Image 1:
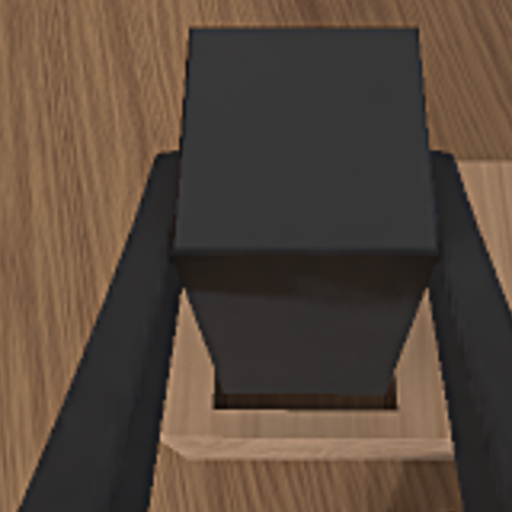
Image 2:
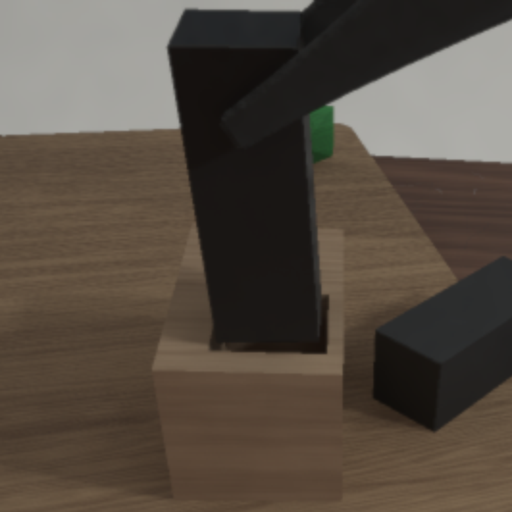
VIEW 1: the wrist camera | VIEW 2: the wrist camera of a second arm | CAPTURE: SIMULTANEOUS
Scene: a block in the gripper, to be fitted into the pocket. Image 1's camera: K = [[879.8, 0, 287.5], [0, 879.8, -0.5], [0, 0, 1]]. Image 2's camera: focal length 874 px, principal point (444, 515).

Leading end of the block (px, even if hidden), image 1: (304, 312)
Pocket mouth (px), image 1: (304, 314)
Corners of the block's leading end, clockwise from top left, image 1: (233, 239), (374, 239), (382, 392), (227, 391)
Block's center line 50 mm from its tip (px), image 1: (304, 231)
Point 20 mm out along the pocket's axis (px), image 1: (304, 292)
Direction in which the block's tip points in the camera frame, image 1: [0.02, 0.57, 0.82]
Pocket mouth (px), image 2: (271, 321)
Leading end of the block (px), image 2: (271, 316)
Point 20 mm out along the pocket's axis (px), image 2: (268, 267)
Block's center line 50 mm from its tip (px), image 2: (254, 169)
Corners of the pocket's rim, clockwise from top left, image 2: (220, 290), (329, 294), (327, 354), (207, 351)
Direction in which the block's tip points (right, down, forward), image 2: [-0.04, 0.72, 0.69]
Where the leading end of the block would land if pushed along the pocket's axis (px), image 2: (271, 321)
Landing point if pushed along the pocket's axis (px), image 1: (304, 314)
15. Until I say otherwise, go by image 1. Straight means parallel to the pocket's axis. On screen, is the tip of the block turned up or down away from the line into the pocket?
down
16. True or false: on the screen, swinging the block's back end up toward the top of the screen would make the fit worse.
True
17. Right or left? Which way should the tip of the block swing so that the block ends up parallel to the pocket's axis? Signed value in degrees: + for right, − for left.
0
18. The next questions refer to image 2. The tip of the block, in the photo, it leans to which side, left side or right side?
right
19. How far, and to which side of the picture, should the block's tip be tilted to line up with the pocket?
3° to the left
